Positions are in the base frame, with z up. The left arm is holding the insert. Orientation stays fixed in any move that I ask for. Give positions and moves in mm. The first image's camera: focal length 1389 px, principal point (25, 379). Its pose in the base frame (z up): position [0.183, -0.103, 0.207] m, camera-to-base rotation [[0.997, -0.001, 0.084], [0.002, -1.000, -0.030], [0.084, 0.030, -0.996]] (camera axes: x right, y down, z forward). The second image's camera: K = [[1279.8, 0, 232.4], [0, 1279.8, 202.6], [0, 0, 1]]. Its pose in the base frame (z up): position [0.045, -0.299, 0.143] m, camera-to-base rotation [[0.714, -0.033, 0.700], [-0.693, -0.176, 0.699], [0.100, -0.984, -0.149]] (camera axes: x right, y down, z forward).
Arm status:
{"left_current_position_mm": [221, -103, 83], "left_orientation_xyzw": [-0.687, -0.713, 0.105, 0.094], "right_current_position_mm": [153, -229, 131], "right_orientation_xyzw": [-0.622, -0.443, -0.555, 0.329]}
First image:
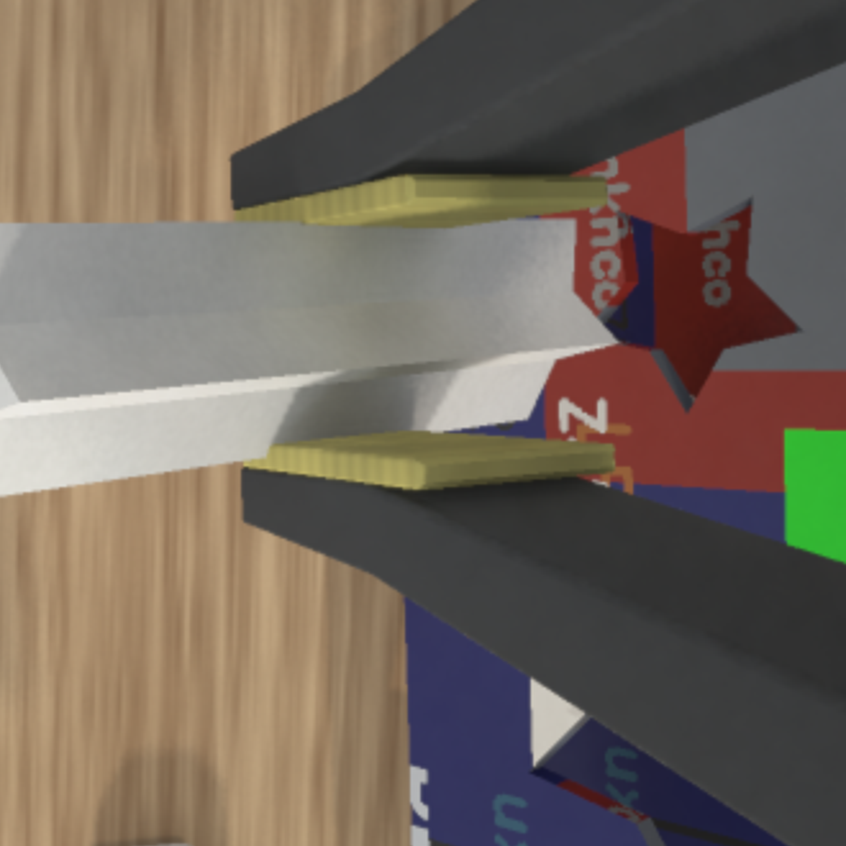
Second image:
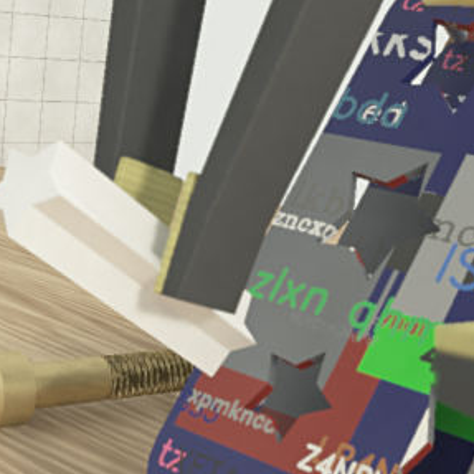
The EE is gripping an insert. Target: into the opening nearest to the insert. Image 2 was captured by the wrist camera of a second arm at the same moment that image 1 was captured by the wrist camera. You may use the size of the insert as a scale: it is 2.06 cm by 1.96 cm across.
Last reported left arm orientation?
[-0.687, -0.713, 0.105, 0.094]
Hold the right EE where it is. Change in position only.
[0, 0, 0]
